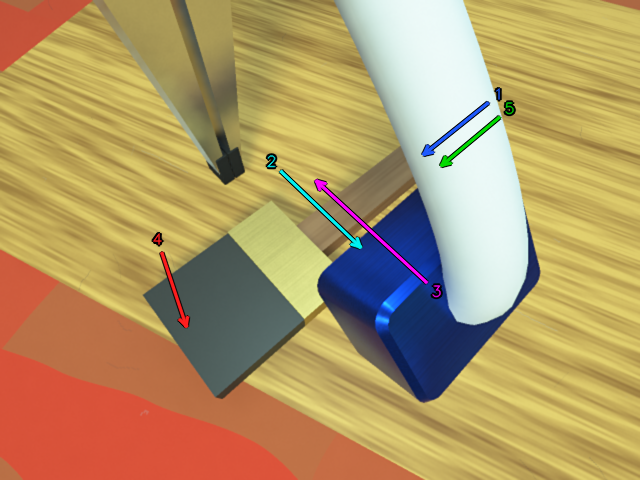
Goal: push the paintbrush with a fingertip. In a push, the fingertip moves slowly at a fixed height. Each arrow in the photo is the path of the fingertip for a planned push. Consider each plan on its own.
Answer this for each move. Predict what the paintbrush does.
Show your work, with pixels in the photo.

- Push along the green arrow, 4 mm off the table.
Center of mass: [304, 247]
Path: [499, 117] to [441, 165]
Looking along the push, its line passes 12 mm left of the center of mass.
The fingertip meets that side 52° from head-on, so it slides along it, and the force ends up near the center of mass.
Answer: It slides along with almost no turn.

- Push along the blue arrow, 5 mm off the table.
Center of mass: [304, 247]
Path: [487, 103] to [424, 154]
The line of the push goes through the center of mass.
That leaves almost no lever to turn it.
Answer: It slides along with almost no turn.
